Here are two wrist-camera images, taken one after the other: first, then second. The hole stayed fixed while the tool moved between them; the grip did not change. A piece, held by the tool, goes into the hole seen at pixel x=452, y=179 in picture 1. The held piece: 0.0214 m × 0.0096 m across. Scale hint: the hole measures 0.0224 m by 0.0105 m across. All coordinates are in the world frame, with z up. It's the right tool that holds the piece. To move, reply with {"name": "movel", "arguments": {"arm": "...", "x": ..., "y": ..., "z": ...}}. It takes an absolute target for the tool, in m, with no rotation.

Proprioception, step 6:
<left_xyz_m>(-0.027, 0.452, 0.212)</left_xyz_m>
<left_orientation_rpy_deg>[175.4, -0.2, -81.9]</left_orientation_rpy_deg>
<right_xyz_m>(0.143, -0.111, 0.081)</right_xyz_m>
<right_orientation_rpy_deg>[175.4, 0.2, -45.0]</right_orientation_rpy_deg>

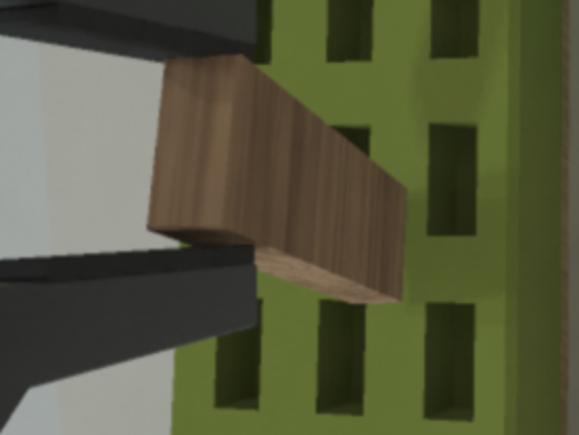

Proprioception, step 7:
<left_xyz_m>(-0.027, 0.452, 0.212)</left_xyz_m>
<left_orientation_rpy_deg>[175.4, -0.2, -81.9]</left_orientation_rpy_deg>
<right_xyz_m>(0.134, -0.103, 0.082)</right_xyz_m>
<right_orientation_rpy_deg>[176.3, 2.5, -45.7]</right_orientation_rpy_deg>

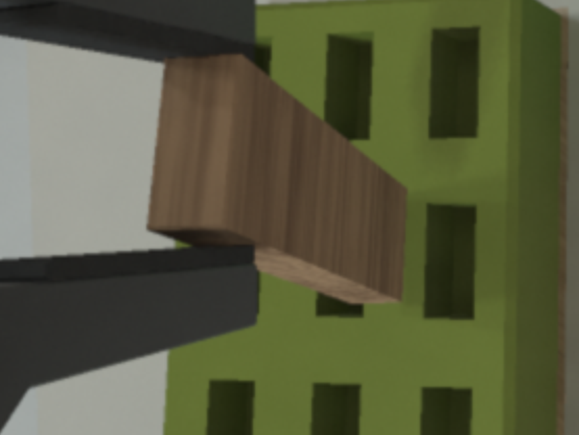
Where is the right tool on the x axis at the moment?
0.134
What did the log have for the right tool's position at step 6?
(0.143, -0.111, 0.081)
